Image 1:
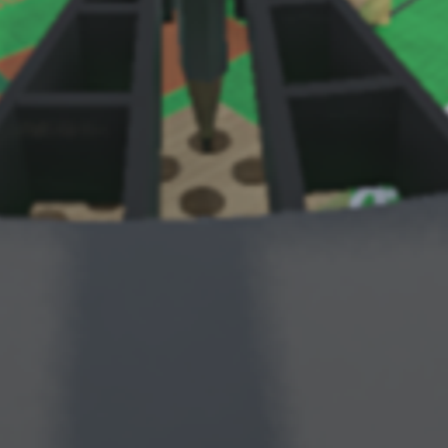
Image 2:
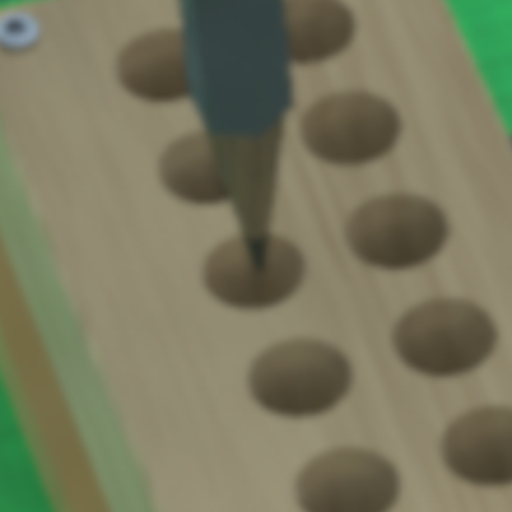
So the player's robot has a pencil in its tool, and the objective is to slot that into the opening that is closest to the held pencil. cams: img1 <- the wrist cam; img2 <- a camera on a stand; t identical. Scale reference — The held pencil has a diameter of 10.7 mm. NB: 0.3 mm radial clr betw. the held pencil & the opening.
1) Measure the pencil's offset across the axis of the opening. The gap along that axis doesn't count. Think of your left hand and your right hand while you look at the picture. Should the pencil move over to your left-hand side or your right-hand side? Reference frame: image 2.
It should move over to the right-hand side.
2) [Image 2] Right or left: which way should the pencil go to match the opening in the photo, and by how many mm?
Right, 3.0 mm
